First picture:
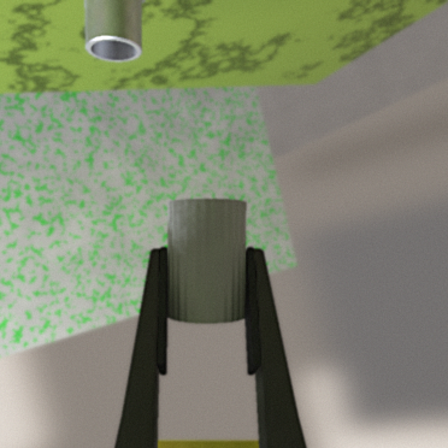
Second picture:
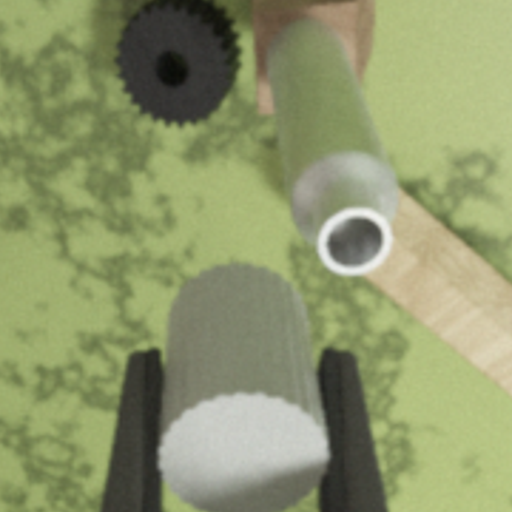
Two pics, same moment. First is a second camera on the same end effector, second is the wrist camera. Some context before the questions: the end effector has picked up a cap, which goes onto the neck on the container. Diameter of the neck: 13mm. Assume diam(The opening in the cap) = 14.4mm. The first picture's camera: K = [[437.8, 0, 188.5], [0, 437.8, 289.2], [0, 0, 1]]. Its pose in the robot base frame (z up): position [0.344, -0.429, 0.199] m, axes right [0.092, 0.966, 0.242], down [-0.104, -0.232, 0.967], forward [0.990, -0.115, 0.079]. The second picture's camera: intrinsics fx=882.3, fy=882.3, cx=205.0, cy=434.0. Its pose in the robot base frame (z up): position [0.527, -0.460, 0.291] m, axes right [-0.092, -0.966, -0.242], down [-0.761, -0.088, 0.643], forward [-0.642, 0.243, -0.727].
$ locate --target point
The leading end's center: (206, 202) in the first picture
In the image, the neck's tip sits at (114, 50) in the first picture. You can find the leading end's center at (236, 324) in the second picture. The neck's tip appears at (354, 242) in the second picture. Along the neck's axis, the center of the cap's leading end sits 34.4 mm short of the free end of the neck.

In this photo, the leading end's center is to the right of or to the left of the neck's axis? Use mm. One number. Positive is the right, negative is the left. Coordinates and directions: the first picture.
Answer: +22.2
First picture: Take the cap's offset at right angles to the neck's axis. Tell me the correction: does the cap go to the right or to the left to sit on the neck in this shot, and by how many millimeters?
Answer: To the left, 22.2 millimeters
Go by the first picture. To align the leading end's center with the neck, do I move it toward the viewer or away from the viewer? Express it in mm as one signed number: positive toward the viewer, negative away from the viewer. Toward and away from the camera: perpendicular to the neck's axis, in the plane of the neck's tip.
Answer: +3.9
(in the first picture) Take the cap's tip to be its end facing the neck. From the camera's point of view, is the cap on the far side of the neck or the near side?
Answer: The far side
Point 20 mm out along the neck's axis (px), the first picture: (115, 139)
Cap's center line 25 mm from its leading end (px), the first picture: (206, 300)
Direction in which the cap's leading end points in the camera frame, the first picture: [0.00, -0.99, -0.10]
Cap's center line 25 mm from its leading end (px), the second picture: (242, 436)
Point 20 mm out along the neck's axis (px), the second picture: (371, 302)
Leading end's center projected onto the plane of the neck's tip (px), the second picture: (231, 215)
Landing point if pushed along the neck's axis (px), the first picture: (207, 60)
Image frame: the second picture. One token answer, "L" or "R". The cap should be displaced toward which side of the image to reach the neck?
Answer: R
